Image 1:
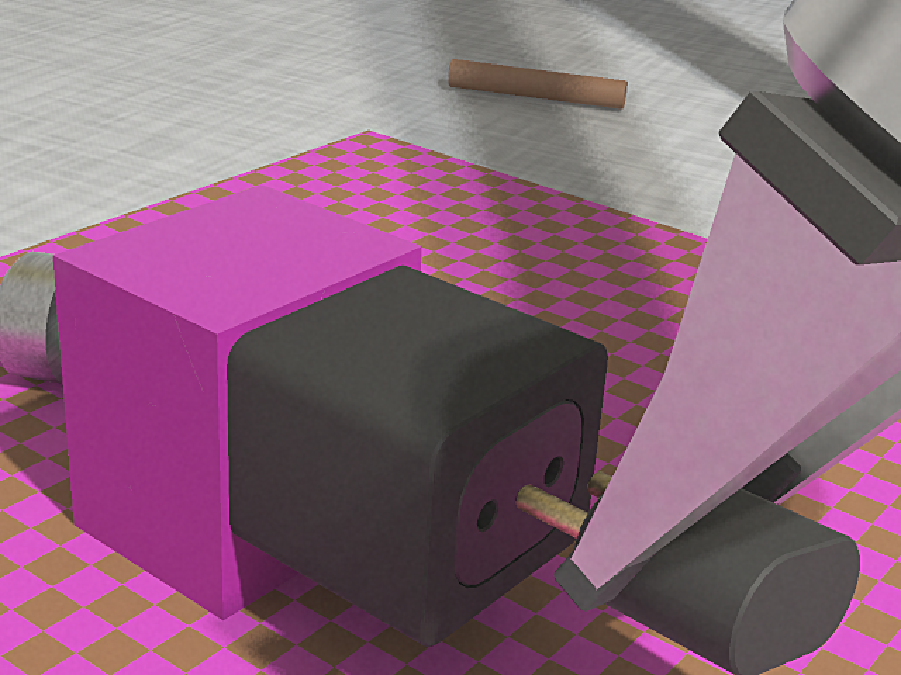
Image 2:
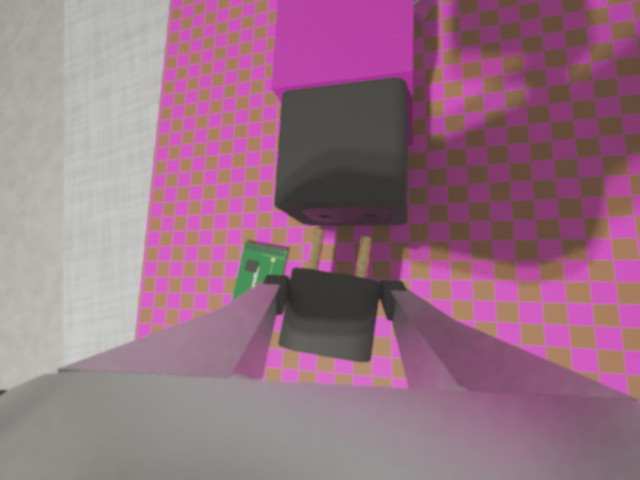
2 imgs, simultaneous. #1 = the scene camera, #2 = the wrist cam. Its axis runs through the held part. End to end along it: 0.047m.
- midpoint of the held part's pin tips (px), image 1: [559, 488]
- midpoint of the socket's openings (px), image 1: [521, 492]
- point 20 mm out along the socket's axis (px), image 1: [619, 540]
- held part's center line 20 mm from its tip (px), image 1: [654, 535]
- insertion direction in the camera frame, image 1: [-0.77, -0.33, 0.54]
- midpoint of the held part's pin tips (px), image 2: [343, 232]
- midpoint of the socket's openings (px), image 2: [347, 216]
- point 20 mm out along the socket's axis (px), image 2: [345, 264]
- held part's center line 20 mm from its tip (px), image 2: [335, 282]
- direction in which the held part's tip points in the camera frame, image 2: [0.17, -0.97, 0.18]
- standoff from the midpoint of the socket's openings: 7.7 mm
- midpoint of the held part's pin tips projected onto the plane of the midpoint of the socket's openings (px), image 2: [343, 213]
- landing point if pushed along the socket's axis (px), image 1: [522, 471]

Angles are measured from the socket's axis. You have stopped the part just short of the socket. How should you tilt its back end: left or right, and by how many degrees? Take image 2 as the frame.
Right, 7°

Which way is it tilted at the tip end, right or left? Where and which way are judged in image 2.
right

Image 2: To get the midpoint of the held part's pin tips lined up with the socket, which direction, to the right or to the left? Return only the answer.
right

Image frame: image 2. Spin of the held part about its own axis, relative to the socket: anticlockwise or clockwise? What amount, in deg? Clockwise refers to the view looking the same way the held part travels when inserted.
15 degrees clockwise

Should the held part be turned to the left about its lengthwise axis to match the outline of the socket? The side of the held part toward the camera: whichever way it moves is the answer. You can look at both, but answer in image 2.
yes

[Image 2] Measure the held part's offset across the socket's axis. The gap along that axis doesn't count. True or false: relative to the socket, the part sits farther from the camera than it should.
False

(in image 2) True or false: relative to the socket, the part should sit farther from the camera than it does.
True

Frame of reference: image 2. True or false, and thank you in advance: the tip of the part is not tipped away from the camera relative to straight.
False

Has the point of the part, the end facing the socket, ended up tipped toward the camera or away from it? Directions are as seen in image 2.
Away from it

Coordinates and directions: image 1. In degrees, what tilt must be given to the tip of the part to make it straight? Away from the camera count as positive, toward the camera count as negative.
-7°

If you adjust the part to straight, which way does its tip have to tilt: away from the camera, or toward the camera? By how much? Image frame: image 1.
Toward the camera, 7 degrees
